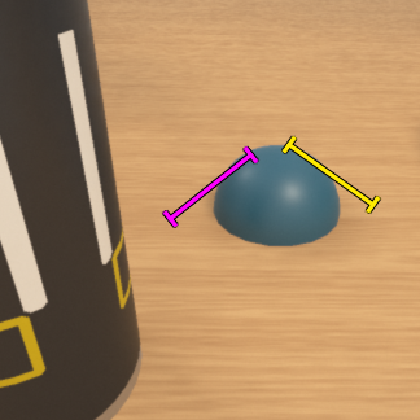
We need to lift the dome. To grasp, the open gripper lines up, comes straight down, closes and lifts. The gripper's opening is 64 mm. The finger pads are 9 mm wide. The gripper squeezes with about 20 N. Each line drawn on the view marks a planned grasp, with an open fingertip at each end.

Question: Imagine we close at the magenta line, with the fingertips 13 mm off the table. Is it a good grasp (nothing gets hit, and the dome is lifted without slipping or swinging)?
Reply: No.
